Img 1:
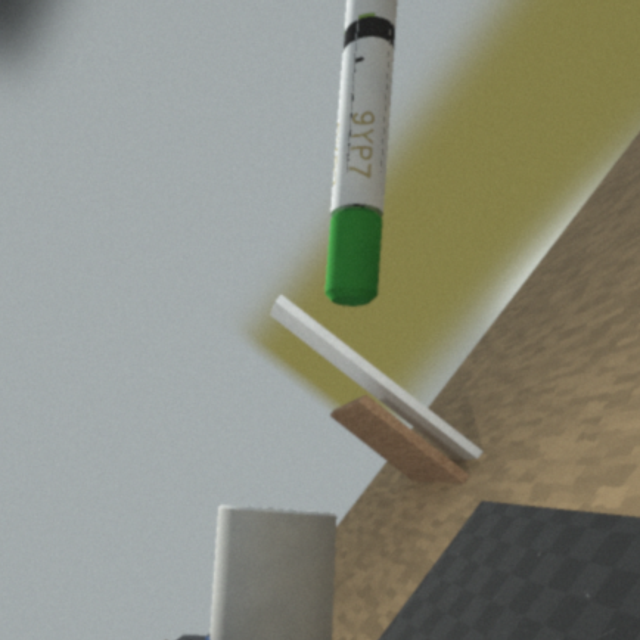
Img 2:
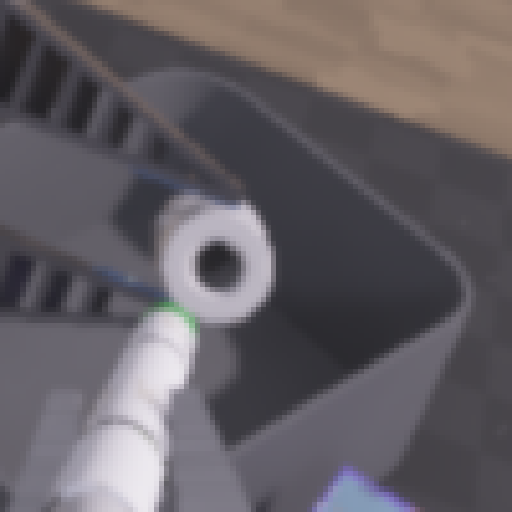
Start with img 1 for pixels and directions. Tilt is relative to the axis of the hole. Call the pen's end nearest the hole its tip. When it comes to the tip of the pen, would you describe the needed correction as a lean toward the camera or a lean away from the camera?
Toward
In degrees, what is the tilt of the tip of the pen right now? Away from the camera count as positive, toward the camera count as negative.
+2.4°
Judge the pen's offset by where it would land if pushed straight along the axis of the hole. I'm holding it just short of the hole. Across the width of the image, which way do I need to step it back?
To the left.
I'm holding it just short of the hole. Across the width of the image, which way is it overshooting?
To the right.
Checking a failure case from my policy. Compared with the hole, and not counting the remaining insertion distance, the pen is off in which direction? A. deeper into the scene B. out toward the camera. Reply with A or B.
B
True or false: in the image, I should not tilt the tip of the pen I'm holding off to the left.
True
